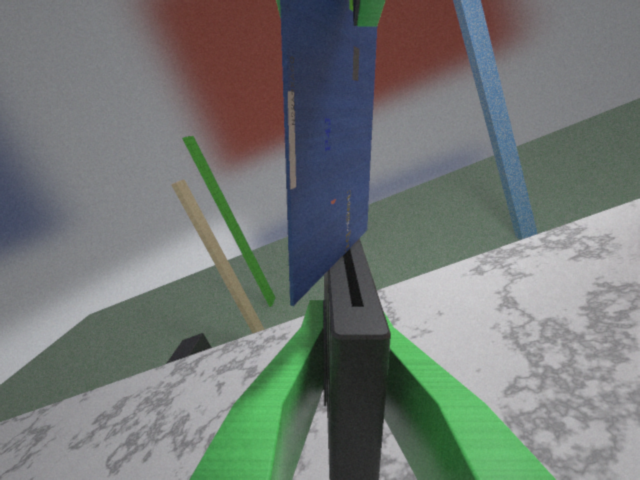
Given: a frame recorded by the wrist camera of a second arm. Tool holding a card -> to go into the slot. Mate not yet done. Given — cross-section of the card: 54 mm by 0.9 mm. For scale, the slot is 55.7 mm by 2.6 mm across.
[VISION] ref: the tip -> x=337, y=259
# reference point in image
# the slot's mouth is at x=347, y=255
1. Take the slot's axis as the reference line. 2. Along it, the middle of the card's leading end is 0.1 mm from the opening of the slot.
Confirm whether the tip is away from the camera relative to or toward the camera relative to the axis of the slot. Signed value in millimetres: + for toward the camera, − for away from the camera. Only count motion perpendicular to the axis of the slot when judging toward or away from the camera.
3

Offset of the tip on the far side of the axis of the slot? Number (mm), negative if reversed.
-3

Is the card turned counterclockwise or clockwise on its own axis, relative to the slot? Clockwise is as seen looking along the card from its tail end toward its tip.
clockwise

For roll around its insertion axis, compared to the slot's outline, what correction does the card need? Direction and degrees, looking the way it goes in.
Counterclockwise 24°
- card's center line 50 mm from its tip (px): x=341, y=55
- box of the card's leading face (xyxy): [293, 231, 366, 303]
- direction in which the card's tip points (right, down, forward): [0.00, 0.94, 0.35]
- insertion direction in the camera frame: [0.00, 0.94, 0.35]
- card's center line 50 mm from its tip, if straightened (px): x=341, y=55
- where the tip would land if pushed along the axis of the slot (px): x=337, y=259
